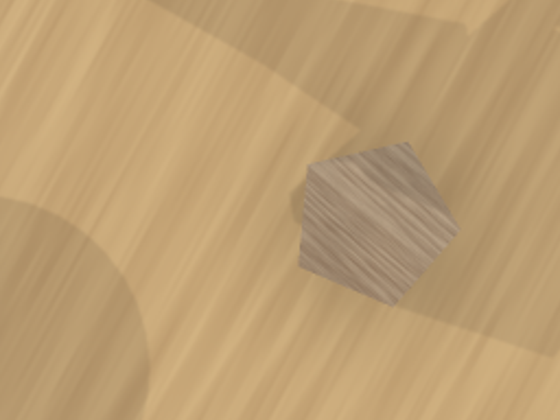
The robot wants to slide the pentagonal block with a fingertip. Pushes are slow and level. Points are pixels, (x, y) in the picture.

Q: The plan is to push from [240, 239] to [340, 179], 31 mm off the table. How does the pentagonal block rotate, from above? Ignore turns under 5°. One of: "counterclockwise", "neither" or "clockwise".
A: clockwise

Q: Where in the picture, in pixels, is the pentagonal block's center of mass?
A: [372, 225]

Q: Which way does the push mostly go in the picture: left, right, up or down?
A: right
